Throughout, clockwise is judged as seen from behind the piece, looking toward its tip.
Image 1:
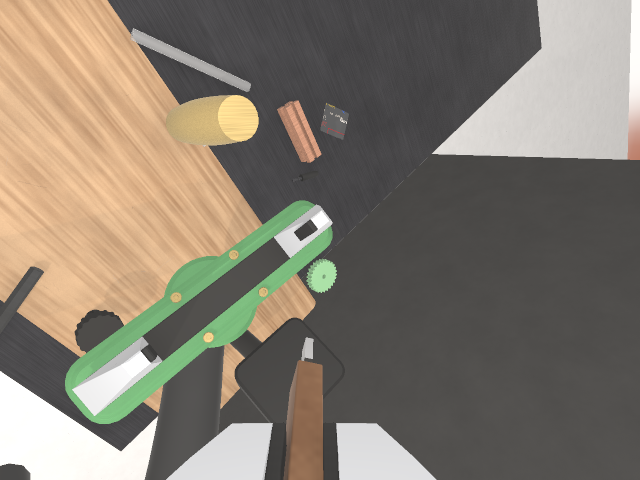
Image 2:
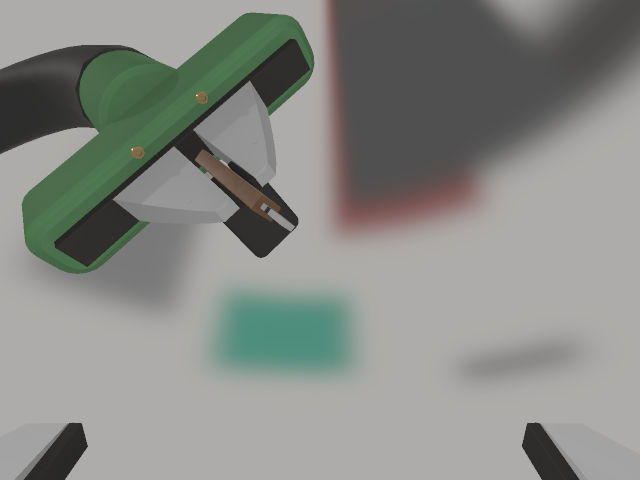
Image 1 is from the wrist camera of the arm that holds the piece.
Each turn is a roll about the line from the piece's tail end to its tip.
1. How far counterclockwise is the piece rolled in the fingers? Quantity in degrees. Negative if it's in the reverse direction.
-14
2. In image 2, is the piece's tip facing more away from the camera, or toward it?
Toward
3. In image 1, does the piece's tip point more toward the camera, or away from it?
Away
